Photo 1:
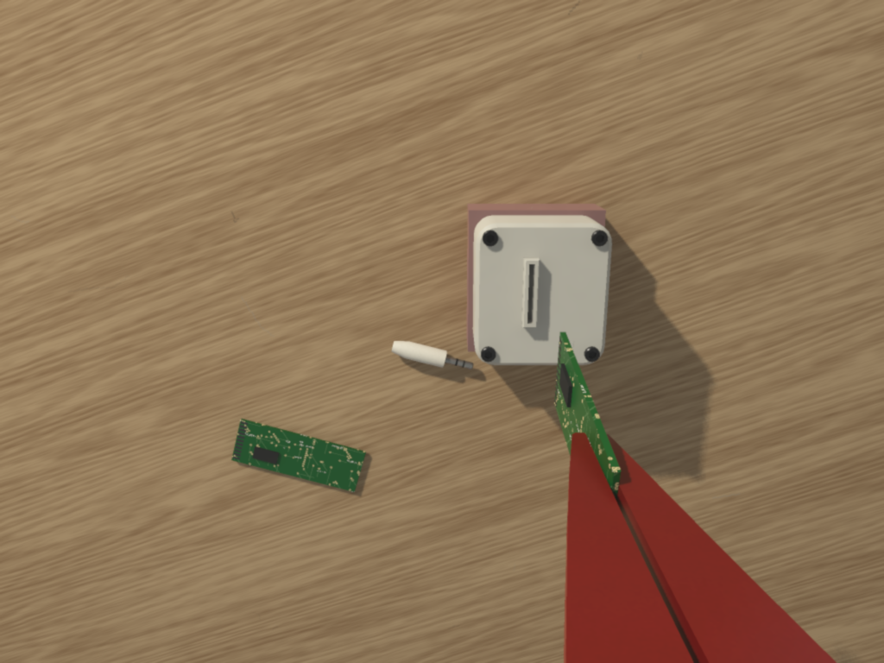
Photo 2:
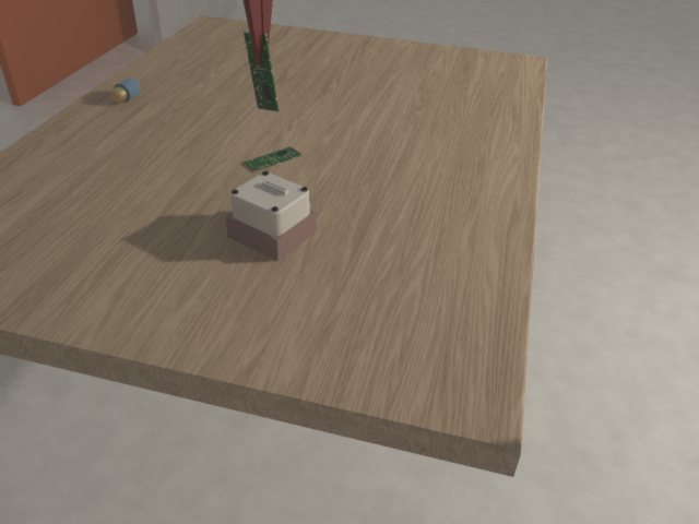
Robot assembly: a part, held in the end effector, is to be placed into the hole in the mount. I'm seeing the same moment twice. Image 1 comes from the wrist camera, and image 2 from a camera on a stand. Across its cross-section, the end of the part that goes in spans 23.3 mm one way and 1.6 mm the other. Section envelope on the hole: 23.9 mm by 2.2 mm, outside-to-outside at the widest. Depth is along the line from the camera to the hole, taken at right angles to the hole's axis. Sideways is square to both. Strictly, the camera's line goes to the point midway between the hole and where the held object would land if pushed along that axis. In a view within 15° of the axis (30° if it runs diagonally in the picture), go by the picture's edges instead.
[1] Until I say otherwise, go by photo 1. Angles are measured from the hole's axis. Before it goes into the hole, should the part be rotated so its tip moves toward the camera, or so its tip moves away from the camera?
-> It should be rotated so its tip moves away from the camera.
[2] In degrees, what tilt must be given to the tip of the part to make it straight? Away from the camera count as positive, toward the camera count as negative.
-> +8°
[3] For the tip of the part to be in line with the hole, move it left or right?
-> right
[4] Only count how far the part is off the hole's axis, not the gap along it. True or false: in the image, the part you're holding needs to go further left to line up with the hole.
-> False
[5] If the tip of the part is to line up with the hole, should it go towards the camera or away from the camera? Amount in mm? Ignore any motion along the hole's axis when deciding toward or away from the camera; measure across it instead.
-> towards, 3.4 mm
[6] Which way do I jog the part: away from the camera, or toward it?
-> toward
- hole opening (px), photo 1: (531,294)
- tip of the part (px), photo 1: (559,368)
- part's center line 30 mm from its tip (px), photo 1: (579,425)
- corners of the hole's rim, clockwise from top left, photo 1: (529,264), (535,264), (532,323), (527,323)
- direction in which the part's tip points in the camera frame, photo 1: [-0.02, -0.43, 0.90]
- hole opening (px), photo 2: (275,185)
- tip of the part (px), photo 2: (268,109)
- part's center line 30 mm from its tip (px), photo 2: (262,75)
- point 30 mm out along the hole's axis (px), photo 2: (273,156)
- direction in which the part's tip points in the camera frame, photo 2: [0.10, 0.83, 0.56]
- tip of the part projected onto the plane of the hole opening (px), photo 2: (272,184)
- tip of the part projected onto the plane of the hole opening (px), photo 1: (530,303)
